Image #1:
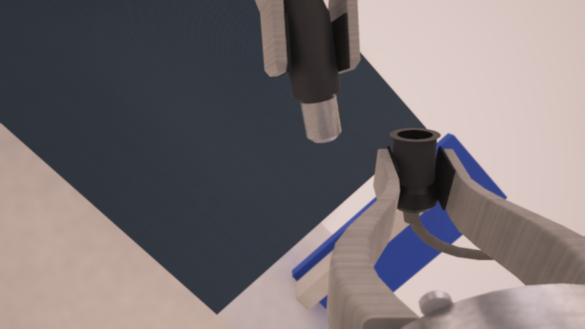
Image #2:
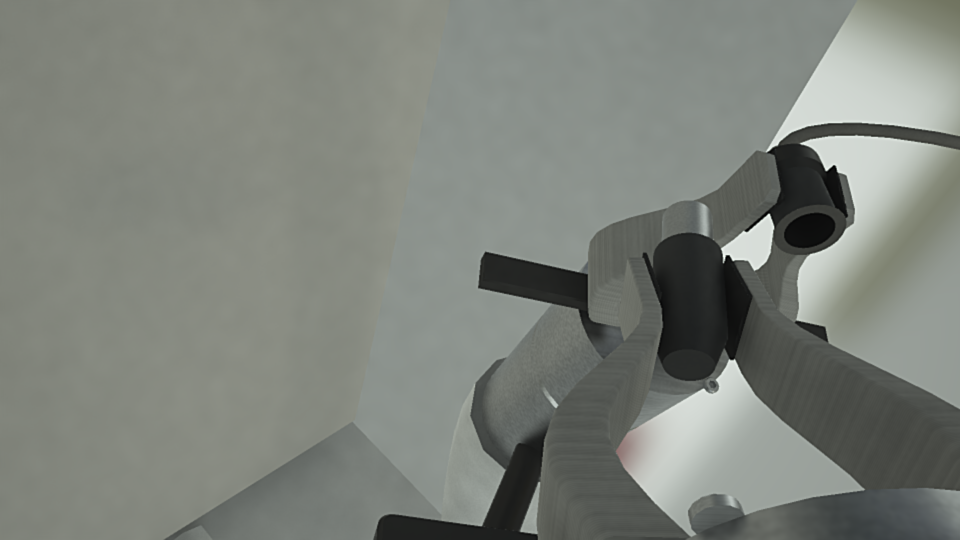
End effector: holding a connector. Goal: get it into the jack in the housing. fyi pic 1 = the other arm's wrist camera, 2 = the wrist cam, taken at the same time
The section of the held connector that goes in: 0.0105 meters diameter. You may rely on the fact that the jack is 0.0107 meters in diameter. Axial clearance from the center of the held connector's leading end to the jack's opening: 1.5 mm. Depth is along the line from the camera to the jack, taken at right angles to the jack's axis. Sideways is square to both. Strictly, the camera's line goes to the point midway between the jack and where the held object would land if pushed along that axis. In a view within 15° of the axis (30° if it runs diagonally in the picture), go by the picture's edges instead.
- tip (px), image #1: [324, 138]
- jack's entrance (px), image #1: [414, 134]
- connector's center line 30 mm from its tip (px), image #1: [307, 36]
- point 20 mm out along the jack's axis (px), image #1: [417, 68]
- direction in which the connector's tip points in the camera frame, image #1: [0.19, 0.91, 0.36]
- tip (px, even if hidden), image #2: [687, 214]
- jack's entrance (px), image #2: [809, 230]
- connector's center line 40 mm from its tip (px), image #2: [688, 356]
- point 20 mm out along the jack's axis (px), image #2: [836, 296]
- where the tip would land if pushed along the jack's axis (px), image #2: [686, 210]
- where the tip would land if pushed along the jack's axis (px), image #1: [324, 143]

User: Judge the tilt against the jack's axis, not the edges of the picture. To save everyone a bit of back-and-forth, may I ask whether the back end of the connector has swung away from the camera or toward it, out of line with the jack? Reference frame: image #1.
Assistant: Toward

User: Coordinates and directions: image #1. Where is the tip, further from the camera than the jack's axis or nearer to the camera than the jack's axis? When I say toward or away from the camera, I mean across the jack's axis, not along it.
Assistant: nearer

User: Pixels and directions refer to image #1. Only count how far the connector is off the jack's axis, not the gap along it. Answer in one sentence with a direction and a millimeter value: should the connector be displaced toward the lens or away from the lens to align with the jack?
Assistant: It should be displaced 9 mm away from the lens.

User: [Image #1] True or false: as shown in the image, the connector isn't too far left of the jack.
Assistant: False

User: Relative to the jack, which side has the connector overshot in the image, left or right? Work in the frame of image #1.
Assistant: Left

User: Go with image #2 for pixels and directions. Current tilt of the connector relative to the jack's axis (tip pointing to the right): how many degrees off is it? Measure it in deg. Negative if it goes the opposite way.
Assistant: 7
